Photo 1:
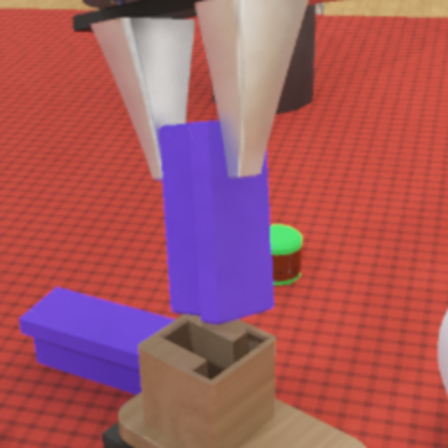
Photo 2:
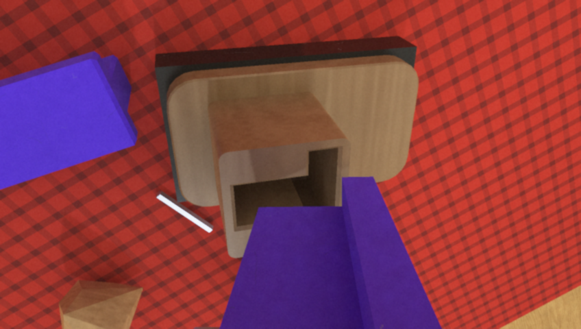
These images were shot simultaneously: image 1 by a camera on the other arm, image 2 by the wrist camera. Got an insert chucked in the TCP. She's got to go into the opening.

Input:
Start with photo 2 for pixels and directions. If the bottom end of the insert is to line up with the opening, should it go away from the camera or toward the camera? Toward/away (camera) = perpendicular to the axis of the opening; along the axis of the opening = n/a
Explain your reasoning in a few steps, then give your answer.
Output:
Photo 2: leading end at [315, 229], opening at [287, 201]
Photo 1: leading end at [214, 313], opening at [206, 341]
Let g be the gap along the axis, d the offset away from photo 2's camera, and s the offset to the right in photo 2
s ≈ 4.1 mm
In photo 2 it looks 9.8 mm out along the axis: 0.61 g + 0.79 d - 0.02 s = 9.8
In photo 1 it looks 9.9 mm out along the axis: 0.81 g - 0.54 d - 0.23 s = 9.9
Solving: g = 14.3 mm, d = 1.4 mm
So: Toward
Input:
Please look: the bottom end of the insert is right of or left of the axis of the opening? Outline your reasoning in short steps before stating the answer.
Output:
Leading end at [315, 229], opening at [287, 201]
Gap along the axis ≈ 14.3 mm
Pushed straight in, it lands at [301, 199]
Its miss has a component of 14.1 px right
Scale that way ≈ 3.4 px/mm
Offset = 14.1 / 3.4 = 4.1 mm
So: Right
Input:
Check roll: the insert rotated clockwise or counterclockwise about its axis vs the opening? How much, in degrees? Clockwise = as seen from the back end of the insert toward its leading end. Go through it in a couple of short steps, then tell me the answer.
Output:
Across its leading end, its midline runs from [265, 229] to [367, 228]
Matched to the opening, that would run from [265, 229] to [367, 228]
So it's rolled about 0°
So: 0°
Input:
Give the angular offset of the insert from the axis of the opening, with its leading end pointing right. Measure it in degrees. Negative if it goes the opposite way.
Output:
10
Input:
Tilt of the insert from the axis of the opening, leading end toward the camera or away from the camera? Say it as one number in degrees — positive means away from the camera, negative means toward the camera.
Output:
20
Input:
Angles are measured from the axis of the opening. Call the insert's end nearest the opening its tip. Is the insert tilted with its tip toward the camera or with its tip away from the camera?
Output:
It's tilted 20° with its tip away from the camera.
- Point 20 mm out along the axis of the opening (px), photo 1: [205, 295]
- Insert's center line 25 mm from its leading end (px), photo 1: [210, 243]
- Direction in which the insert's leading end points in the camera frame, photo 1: [0.07, 0.98, 0.16]
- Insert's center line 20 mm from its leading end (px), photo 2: [316, 265]
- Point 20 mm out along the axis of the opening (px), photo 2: [305, 245]
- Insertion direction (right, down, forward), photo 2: [-0.24, -0.50, 0.83]
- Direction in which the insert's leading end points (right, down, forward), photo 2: [0.05, -0.27, 0.96]
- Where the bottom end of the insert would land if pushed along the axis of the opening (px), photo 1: [215, 346]
